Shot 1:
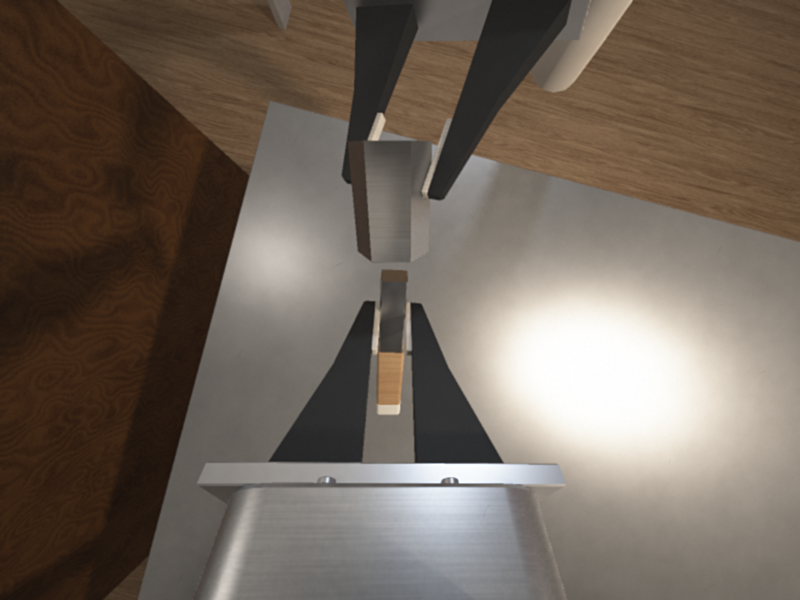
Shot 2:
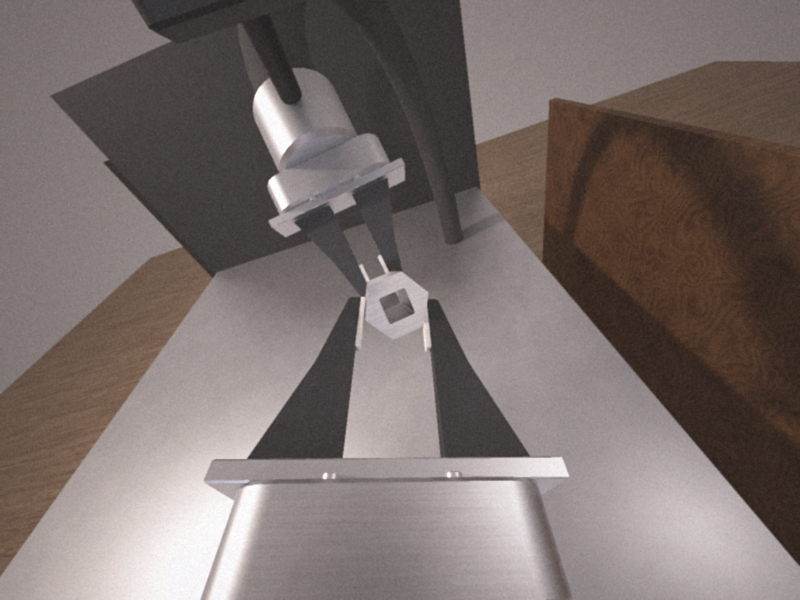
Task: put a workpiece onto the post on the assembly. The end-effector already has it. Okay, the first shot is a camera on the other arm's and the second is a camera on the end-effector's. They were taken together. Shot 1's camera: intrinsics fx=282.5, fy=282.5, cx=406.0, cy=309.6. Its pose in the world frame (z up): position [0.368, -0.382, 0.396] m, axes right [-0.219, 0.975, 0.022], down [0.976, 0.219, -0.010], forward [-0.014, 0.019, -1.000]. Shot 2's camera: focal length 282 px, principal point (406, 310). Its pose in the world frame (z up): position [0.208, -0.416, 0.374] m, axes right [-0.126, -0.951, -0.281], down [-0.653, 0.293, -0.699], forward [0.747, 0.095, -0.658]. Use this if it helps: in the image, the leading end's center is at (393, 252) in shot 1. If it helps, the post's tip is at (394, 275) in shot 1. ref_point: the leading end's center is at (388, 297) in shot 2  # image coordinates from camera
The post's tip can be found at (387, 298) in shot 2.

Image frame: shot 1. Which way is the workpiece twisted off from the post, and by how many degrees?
Clockwise, 2.5°
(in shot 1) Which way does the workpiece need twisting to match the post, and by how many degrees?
Counterclockwise, 2.5°
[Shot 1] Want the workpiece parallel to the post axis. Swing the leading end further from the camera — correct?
Yes
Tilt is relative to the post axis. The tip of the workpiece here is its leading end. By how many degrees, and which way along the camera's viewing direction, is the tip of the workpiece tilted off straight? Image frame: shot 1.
3.8° toward the camera
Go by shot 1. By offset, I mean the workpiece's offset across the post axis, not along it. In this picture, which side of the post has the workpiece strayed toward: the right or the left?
It has strayed toward the left.
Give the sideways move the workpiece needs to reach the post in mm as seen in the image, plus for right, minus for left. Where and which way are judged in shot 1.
+1 mm
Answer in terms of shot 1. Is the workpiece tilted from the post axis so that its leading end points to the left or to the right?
Right
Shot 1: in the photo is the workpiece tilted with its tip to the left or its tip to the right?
right
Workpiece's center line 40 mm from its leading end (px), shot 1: (390, 149)
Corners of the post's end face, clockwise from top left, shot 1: (381, 269), (407, 270), (408, 282), (380, 281)
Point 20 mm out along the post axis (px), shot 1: (396, 234)
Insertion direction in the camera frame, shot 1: [-0.07, 0.83, 0.55]
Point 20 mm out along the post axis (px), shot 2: (387, 300)
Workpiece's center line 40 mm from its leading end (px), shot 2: (396, 305)
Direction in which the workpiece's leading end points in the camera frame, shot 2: [-0.16, -0.14, 0.98]
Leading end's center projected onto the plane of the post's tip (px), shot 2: (388, 296)
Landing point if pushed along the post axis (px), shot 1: (391, 276)
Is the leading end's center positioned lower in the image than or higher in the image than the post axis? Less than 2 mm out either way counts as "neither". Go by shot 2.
neither
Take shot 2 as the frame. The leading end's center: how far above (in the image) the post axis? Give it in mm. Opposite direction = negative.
1
